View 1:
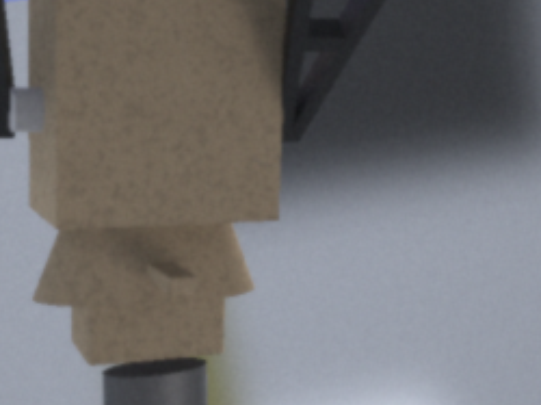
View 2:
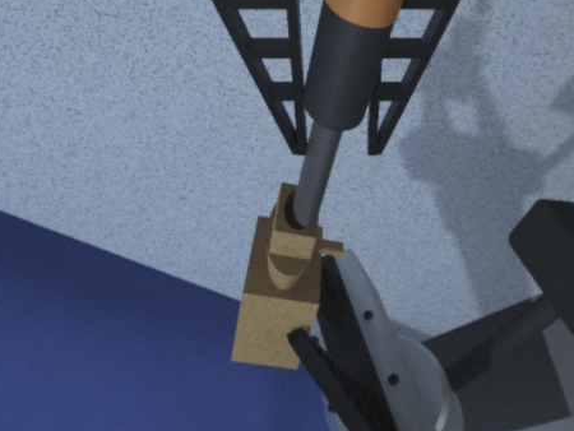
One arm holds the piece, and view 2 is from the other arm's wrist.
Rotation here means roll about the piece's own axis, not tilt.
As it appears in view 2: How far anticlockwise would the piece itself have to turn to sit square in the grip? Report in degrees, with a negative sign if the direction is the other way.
18
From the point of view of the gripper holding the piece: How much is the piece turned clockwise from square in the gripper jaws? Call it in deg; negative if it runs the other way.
-18
